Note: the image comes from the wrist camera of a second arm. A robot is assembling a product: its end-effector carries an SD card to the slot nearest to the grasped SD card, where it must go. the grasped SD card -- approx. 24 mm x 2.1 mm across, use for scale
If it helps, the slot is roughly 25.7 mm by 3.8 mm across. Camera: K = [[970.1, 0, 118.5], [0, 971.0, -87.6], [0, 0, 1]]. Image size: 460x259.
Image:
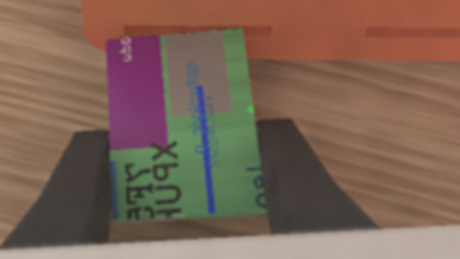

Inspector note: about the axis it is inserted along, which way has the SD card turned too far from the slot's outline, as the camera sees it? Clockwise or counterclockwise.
counterclockwise
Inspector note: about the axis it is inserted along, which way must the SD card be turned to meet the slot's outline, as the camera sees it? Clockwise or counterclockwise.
clockwise
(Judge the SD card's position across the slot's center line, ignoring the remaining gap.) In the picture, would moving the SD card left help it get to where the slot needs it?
No
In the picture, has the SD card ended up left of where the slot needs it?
Yes
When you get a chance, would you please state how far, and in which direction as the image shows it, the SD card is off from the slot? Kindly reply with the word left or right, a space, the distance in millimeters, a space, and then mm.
left 4.1 mm
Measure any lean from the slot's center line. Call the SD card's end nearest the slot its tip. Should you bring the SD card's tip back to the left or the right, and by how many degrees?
The right, 4°
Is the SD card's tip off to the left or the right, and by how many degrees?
The left, 4°
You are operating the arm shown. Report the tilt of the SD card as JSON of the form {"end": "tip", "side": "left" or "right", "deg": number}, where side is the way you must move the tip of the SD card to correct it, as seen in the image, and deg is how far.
{"end": "tip", "side": "right", "deg": 4}
